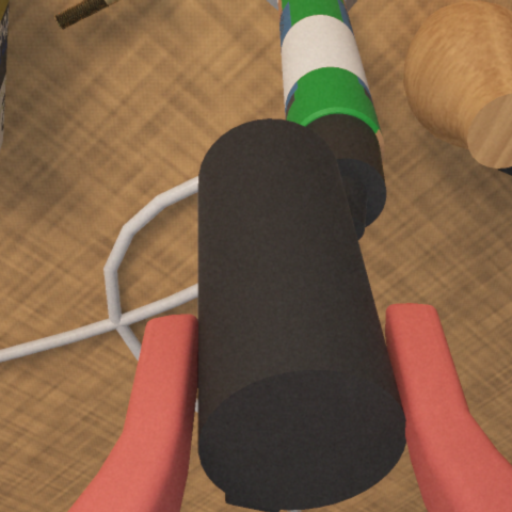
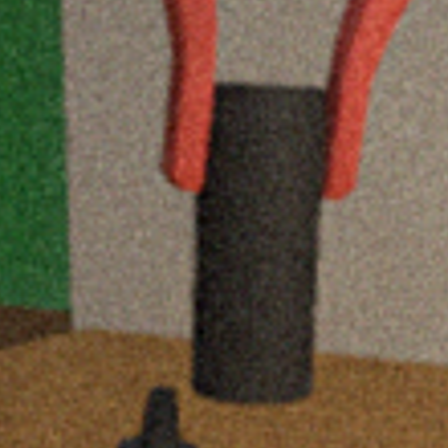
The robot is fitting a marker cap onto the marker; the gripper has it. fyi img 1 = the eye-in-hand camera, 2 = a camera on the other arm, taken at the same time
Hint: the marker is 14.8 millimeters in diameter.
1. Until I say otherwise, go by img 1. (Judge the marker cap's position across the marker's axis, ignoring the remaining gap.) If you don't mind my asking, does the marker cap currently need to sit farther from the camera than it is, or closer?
farther
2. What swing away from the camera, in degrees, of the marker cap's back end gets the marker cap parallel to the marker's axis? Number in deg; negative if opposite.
-2.4
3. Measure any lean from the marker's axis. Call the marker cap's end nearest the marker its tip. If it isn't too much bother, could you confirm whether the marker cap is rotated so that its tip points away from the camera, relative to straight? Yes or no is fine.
No
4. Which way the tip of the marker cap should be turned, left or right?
It should be turned to the right.
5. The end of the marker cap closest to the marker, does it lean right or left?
It leans left.
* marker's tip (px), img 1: [349, 230]
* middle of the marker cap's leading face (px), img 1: [269, 183]
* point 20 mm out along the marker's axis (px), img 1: [363, 315]
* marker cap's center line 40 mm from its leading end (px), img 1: [297, 395]
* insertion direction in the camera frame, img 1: [-0.06, -0.62, 0.78]
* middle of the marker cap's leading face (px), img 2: [251, 391]
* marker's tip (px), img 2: [163, 389]
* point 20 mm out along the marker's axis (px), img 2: [173, 265]
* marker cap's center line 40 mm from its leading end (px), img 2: [260, 129]
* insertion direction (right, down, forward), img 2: [-0.11, 0.95, 0.29]
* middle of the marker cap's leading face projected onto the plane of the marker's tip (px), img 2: [250, 406]
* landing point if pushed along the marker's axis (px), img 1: [269, 174]
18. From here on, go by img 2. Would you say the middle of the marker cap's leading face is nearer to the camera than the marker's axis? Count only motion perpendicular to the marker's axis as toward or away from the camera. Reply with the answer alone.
yes
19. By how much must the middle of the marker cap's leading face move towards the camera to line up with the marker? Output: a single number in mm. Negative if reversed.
-5.1
